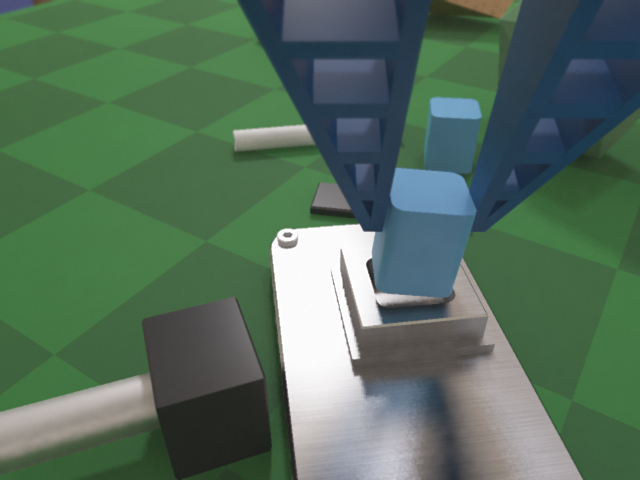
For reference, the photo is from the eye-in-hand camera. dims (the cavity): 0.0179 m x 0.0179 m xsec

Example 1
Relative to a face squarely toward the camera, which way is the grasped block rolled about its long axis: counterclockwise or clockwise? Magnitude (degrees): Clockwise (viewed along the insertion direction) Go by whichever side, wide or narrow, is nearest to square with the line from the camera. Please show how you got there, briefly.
Across its bottom, its midline runs from (373, 268) to (446, 273)
Square to the camera, that would run from (373, 261) to (447, 280)
So it's rolled about 16° counterclockwise
So: Counterclockwise, 16°

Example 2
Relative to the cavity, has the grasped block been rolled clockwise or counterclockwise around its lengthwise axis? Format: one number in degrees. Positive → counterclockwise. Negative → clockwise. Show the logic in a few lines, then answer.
Across its bottom, its midline runs from (373, 268) to (446, 273)
Matched to the cavity, that would run from (373, 271) to (445, 270)
So it's rolled about 8° clockwise
So: -8

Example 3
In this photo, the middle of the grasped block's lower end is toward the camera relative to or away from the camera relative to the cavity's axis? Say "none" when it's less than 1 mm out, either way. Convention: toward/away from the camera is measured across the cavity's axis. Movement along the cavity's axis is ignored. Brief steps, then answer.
Bottom at (410, 270), cavity at (409, 278)
Gap along the axis ≈ 2.4 mm
Pushed straight in, it lands at (409, 278)
Its miss has a component of 0.0 px toward the camera
Scale that way ≈ 2.81 px/mm
Offset = 0.0 / 2.81 = 0.0 mm
So: none

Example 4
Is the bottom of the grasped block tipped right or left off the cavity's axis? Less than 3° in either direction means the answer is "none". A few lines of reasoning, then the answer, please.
Bottom at (410, 270)
20 mm back along its center line: (428, 196)
If it were straight, that would be at (419, 196)
The difference has a component of 8.7 px right
At about 4.92 px/mm, that's 8.7 / 4.92 = 1.8 mm
Its rear end leans asin(1.8 / 20) = 5° that way, so its bottom points left
So: Left
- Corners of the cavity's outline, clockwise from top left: (363, 257), (435, 251), (459, 301), (379, 309)
